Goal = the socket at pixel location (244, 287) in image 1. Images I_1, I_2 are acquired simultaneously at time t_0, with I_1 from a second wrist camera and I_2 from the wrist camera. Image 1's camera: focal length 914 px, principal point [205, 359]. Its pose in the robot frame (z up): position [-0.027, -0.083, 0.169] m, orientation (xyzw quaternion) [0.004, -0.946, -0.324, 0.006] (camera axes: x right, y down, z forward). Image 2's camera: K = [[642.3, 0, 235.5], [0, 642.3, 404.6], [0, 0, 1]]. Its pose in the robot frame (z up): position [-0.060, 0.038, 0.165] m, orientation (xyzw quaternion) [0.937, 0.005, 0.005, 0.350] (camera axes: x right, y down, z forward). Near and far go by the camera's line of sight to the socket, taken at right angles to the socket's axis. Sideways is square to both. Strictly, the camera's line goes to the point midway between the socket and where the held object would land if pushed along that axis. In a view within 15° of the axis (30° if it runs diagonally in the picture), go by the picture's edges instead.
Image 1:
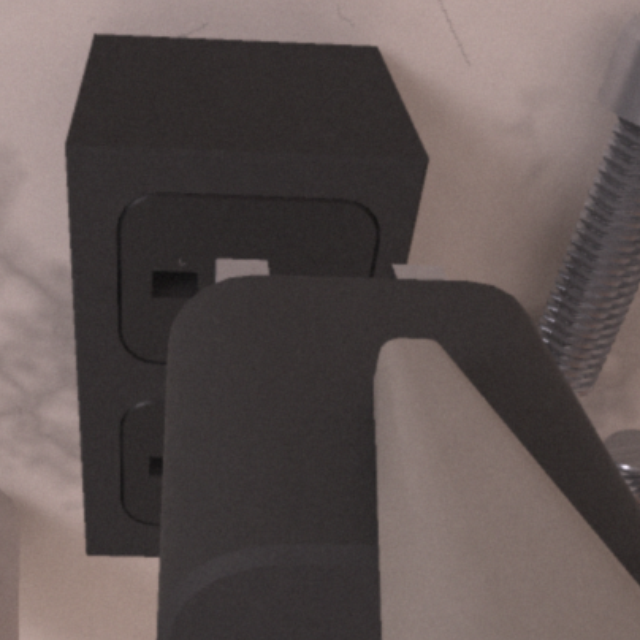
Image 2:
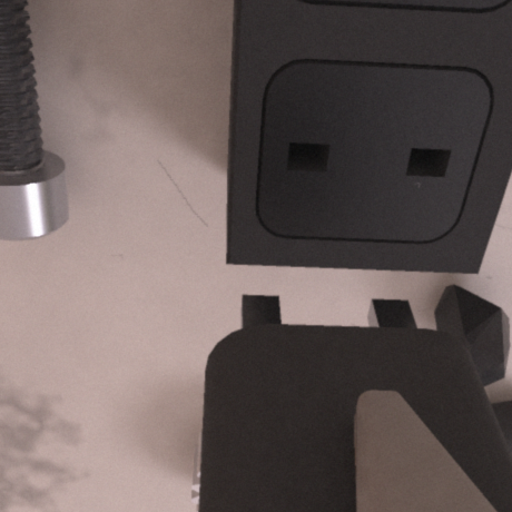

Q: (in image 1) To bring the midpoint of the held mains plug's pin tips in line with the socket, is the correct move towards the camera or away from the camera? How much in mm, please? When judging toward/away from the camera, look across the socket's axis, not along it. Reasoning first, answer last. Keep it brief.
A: Image 1: tip at [327, 274], socket at [244, 287]
Image 2: tip at [323, 305], socket at [368, 160]
Let g be the gap along the axis, d the offset away from image 1's camera, and s the offset to the right in image 1
s ≈ 11.7 mm
In image 1 it looks -0.8 mm out along the axis: 0.55 g + 0.83 d - 0.06 s = -0.8
In image 2 it looks 17.8 mm out along the axis: 0.39 g - 0.86 d - 0.32 s = 17.8
Solving: g = 22.3 mm, d = -14.9 mm
Answer: Away, 14.9 mm
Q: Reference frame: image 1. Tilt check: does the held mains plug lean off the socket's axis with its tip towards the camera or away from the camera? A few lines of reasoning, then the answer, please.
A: If it were straight, the held mains plug would be seen about 33° from end-on
It's seen about 30° from end-on
Its rear end leans 33 - 30 = 3° towards the camera, so its tip points away from the camera
Answer: Away
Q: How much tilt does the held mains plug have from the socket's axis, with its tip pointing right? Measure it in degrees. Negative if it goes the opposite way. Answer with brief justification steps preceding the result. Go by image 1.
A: Tip at [327, 274]
30 mm back along its center line: [364, 421]
If it were straight, that would be at [361, 434]
The difference has a component of 3.9 px right
At about 10.09 px/mm, that's 3.9 / 10.09 = 0.4 mm
Its rear end leans asin(0.4 / 30) = 1° that way, so its tip points left
Answer: -1
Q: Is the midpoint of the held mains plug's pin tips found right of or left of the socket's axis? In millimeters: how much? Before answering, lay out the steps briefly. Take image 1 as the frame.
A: Tip at [327, 274], socket at [244, 287]
Gap along the axis ≈ 22.4 mm
Pushed straight in, it lands at [309, 191]
Its miss has a component of 77.5 px right
Scale that way ≈ 6.63 px/mm
Offset = 77.5 / 6.63 = 11.7 mm
Answer: Right, 11.7 mm
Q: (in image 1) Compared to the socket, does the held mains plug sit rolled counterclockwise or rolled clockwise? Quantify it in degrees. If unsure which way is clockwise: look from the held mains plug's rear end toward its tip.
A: 0 degrees
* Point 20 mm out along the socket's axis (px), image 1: [250, 366]
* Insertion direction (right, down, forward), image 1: [-0.01, -0.61, 0.79]
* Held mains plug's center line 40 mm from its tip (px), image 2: [354, 489]
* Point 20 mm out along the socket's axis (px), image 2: [388, 206]
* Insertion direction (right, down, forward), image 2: [-0.01, -0.66, 0.75]
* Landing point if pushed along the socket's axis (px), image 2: [311, 244]
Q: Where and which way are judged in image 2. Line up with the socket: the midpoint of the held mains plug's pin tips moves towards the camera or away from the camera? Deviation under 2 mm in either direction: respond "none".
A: Towards
